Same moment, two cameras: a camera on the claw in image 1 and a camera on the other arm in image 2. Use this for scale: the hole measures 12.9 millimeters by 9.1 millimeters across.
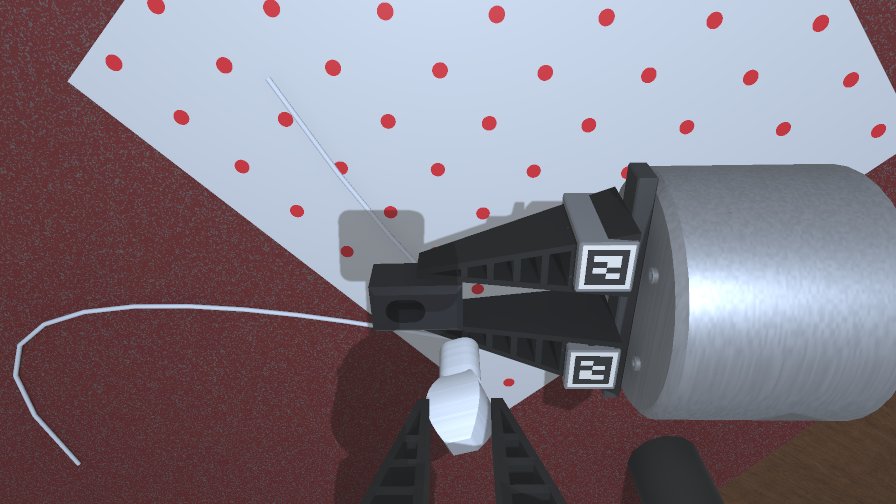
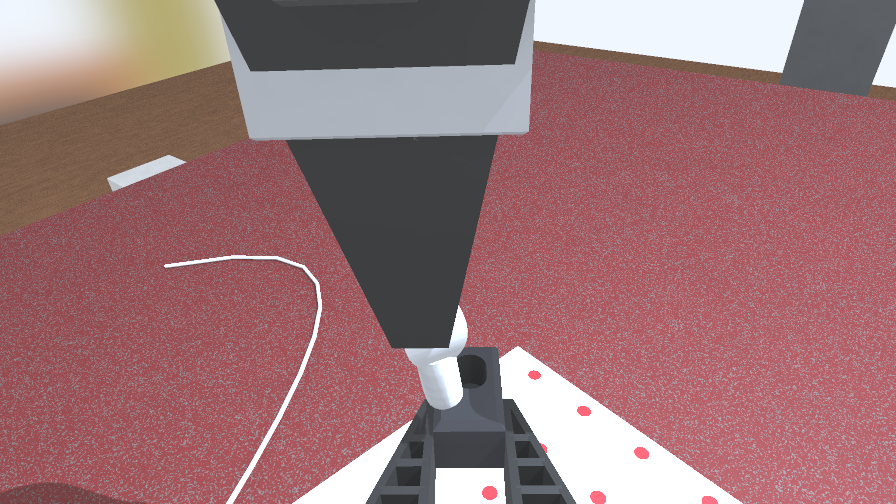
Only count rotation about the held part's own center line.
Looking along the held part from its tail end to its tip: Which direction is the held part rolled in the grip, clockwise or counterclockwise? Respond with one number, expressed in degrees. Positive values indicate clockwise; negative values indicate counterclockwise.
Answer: -19

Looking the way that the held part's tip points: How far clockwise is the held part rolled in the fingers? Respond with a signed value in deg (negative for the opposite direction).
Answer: -19

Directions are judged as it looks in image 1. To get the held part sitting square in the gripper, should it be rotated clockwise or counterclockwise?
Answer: Clockwise

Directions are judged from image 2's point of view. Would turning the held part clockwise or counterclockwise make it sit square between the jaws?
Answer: Clockwise
